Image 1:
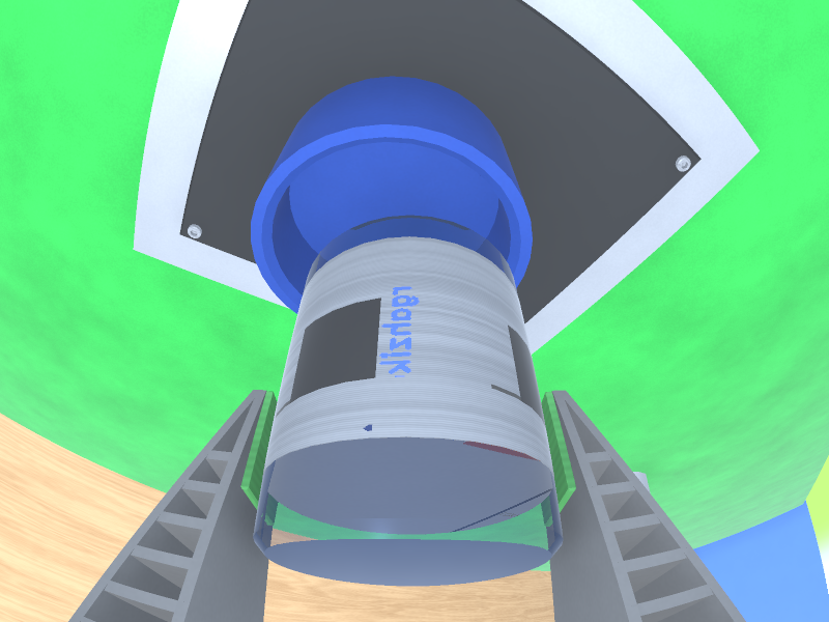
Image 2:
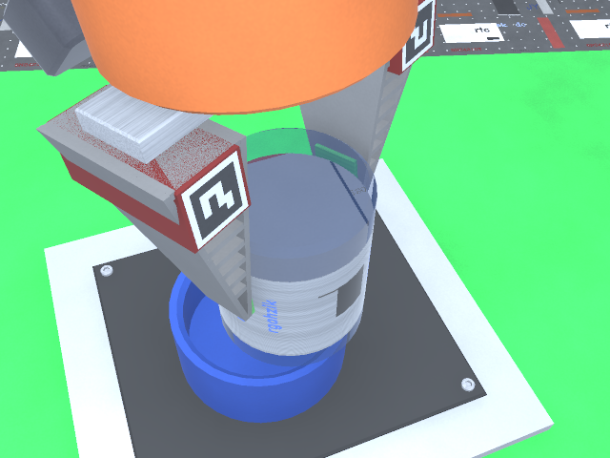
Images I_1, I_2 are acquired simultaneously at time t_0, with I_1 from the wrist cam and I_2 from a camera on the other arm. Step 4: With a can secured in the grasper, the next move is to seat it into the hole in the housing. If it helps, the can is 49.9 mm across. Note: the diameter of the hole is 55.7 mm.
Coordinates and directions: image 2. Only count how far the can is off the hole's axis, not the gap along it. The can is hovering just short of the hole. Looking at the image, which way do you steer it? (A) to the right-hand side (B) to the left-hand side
B
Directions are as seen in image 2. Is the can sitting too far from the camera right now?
No
